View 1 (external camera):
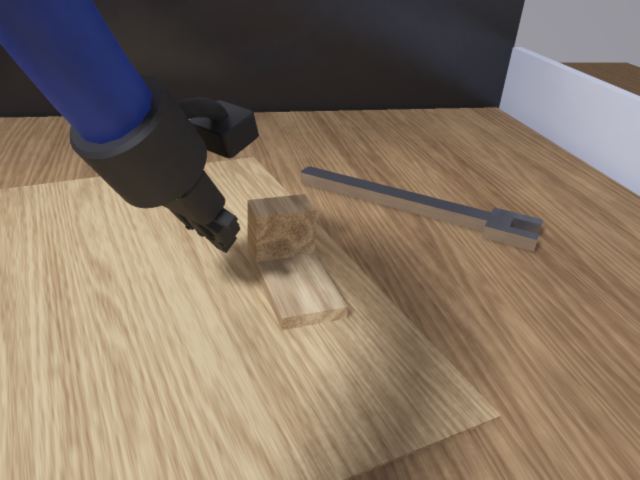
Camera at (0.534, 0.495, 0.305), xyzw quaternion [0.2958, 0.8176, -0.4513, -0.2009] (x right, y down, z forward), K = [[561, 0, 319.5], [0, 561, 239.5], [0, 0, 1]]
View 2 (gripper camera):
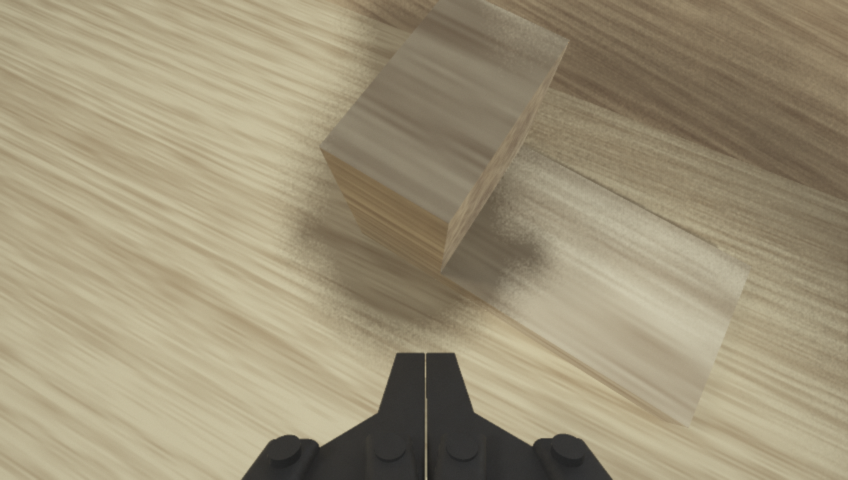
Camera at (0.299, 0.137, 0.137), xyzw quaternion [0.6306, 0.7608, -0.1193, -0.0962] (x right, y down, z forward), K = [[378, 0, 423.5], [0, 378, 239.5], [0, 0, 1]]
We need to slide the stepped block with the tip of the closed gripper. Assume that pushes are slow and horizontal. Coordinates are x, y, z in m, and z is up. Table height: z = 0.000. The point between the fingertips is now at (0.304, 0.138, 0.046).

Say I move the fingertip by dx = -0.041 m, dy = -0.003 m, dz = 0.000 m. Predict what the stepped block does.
It slides, and turns clockwise by about 10° (seen from above).

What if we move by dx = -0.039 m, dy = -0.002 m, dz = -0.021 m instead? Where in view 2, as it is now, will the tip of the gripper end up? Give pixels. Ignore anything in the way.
(444, 246)

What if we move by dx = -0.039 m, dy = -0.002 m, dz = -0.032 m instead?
(442, 255)
